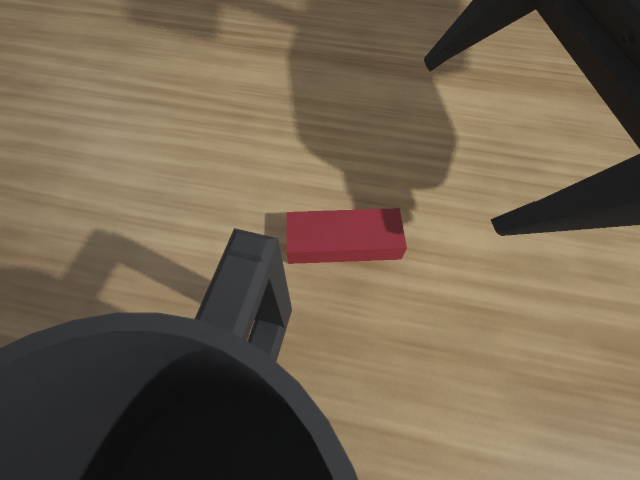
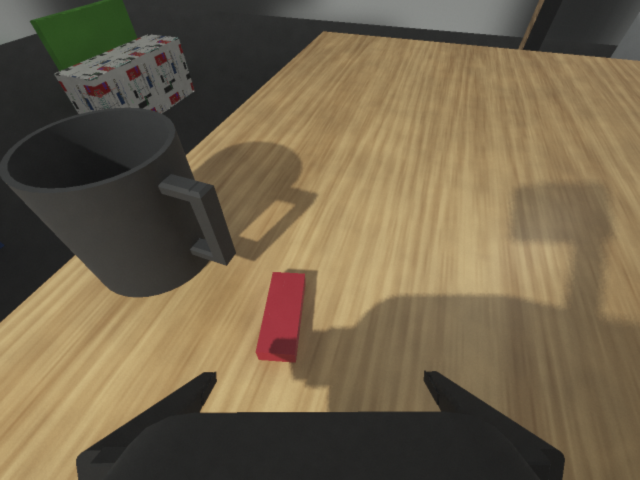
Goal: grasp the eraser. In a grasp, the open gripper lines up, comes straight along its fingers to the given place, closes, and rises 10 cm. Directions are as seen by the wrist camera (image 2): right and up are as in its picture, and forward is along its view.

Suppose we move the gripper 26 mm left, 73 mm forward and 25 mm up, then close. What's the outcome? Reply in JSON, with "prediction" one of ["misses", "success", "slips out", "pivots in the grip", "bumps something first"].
{"prediction": "success"}

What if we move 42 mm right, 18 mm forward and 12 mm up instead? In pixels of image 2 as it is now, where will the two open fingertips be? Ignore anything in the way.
(314, 336) and (496, 335)

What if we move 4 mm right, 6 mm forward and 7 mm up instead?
(230, 354) and (428, 353)
